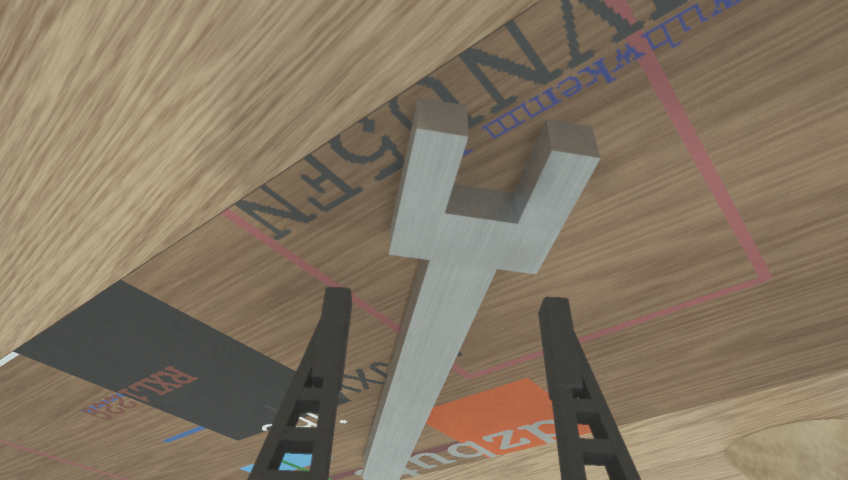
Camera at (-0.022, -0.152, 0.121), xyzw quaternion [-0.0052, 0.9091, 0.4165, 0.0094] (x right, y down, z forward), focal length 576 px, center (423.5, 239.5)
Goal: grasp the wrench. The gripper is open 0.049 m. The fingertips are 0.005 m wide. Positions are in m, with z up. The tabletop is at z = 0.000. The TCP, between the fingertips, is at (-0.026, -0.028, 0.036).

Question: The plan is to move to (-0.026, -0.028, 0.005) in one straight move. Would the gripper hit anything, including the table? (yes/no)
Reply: yes

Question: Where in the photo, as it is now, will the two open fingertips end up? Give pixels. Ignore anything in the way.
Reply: (362, 209) and (528, 218)

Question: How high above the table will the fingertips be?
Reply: 0.005 m
